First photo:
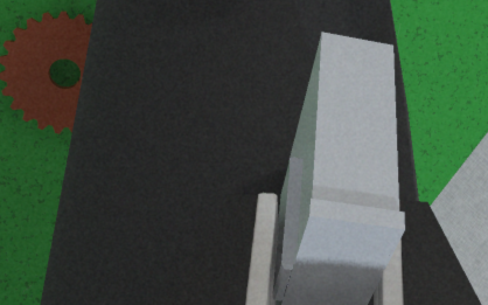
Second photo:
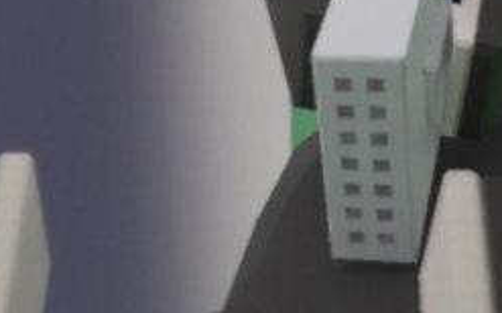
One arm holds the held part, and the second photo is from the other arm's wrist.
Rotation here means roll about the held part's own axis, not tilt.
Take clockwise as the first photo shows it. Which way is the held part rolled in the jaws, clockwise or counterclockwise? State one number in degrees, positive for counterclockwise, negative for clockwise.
-10
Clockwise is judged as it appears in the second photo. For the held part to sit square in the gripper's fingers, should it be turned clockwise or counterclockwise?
clockwise
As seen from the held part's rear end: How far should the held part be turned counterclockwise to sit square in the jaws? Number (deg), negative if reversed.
10
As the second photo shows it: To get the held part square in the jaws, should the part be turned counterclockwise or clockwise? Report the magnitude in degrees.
10° clockwise
